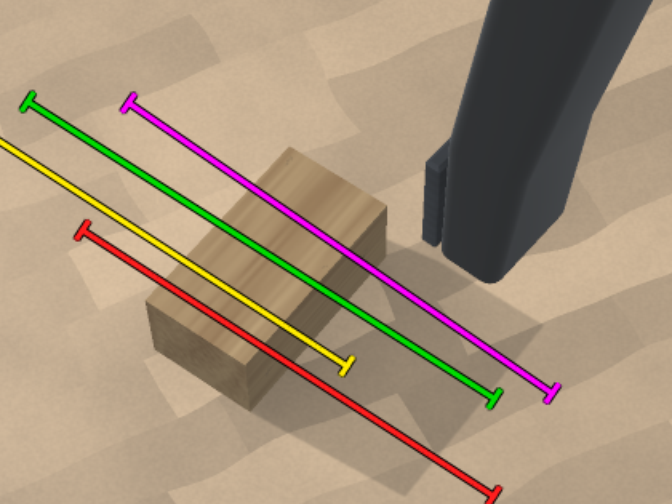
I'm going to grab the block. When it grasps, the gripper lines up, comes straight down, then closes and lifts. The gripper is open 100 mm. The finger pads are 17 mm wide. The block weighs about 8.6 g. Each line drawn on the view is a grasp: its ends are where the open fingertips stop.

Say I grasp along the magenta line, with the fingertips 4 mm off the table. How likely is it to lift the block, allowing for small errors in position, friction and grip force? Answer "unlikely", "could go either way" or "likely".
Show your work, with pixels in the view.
Open fingertips: (128, 102) and (552, 393)
Way in: clear.
The fingers overlap it by 12 mm from their tips.
Width at the pads: 21 mm
Once gripped, the pads press on it head-on.
Weight: about 8.6 g
Center of mass: (270, 277), 15 mm horizontally from the middle of where it's gripped
The pads can hold that.
Answer: likely
